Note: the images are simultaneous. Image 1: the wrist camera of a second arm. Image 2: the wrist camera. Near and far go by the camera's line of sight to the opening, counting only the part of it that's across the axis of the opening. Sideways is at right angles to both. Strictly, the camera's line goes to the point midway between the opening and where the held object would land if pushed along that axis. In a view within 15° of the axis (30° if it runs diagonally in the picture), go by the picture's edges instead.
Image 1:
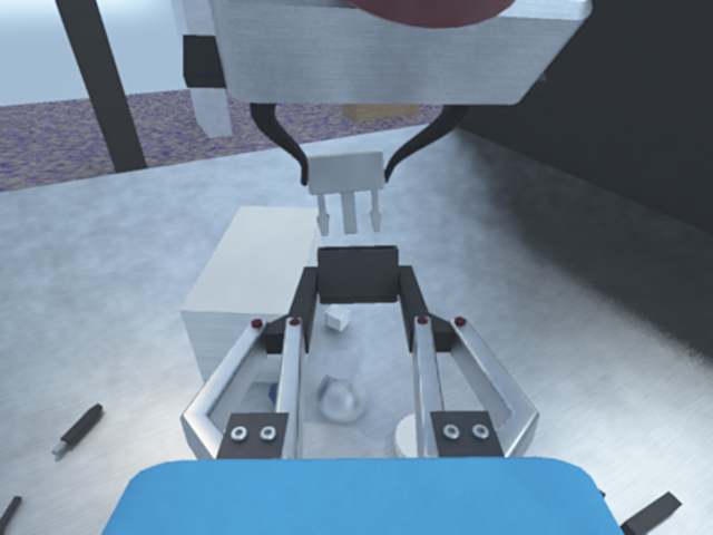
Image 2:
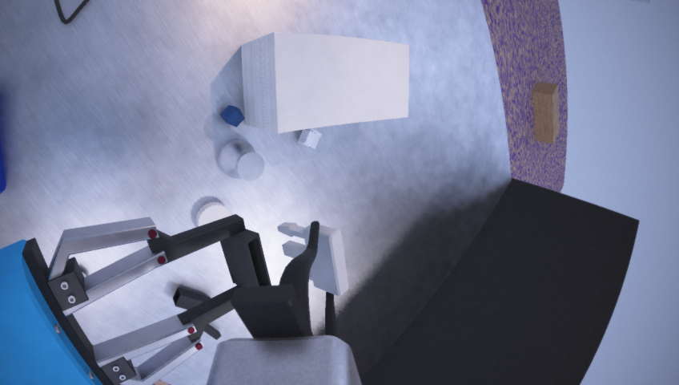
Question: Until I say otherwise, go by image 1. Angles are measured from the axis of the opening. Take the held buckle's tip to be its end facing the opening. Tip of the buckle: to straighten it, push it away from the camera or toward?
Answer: Toward
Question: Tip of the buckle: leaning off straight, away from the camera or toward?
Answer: Away
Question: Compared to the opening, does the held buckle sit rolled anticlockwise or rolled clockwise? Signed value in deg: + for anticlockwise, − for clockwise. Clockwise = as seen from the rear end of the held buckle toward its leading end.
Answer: -1
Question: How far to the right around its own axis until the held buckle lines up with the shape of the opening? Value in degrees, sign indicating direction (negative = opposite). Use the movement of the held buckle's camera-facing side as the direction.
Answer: +1
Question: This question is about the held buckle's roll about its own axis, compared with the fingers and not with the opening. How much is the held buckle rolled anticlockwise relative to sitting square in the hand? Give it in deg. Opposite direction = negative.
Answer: -10
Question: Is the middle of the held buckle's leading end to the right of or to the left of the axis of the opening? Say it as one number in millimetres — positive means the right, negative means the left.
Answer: -3.3
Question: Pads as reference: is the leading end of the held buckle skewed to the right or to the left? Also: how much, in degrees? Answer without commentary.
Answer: right, 5°
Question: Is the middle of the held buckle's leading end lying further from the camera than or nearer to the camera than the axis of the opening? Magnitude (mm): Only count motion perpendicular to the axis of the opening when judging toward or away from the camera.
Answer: further, 20.9 mm
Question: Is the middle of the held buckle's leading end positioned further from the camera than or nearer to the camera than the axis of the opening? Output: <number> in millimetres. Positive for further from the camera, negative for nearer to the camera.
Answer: +20.9
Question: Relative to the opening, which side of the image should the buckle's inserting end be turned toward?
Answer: Left
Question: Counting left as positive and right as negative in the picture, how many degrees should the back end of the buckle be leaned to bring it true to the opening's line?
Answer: -4°
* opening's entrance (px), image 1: (357, 248)
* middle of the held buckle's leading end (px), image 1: (351, 232)
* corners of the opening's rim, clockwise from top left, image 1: (321, 247), (393, 245), (395, 249), (320, 250)
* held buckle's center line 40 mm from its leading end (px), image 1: (344, 157)
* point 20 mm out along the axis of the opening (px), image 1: (356, 208)
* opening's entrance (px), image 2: (259, 266)
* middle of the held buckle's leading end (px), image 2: (286, 247)
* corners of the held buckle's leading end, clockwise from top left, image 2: (277, 226), (285, 221), (295, 266), (287, 271)
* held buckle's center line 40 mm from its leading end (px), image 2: (336, 263)
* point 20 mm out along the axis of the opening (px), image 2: (284, 276)
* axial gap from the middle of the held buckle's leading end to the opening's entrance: 4.1 mm
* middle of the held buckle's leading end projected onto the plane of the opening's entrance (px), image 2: (281, 245)
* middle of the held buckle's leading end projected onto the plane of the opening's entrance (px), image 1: (351, 239)
